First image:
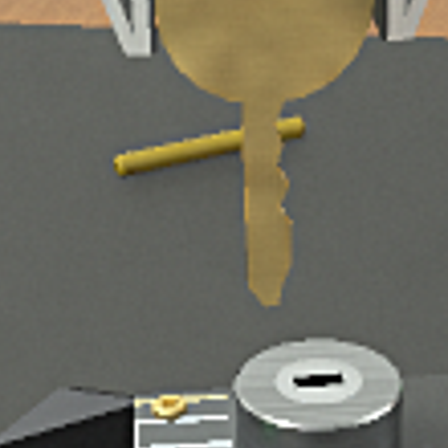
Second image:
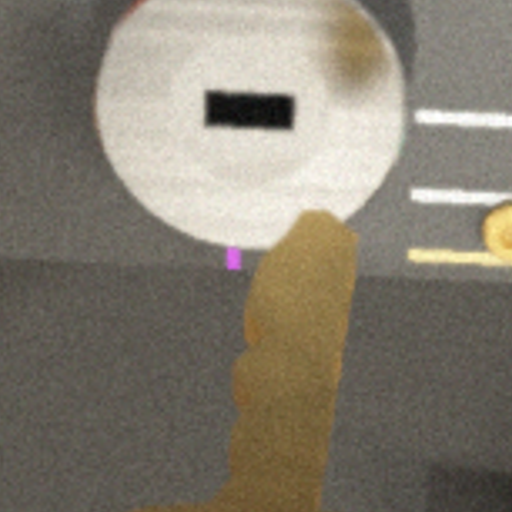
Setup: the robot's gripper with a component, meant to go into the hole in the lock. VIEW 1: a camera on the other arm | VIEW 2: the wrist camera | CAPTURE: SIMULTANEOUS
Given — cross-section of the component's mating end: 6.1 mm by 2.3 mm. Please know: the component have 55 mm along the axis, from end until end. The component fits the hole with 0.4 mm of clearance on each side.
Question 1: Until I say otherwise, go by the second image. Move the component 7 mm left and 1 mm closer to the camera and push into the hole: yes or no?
Yes. It's already straight, so go ahead.
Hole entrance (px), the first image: (318, 380)
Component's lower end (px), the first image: (270, 302)
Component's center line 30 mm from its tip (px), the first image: (265, 90)
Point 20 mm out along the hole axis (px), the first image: (318, 251)
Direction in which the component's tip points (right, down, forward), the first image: [0.03, 0.83, 0.56]
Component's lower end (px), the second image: (315, 225)
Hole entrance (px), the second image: (249, 110)
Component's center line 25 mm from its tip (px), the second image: (261, 476)
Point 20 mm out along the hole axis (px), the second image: (199, 252)
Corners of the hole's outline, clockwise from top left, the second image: (204, 89), (296, 94), (294, 131), (203, 127)
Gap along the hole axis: 12 mm
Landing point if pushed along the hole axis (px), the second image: (332, 146)
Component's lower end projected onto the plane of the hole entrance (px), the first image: (272, 374)
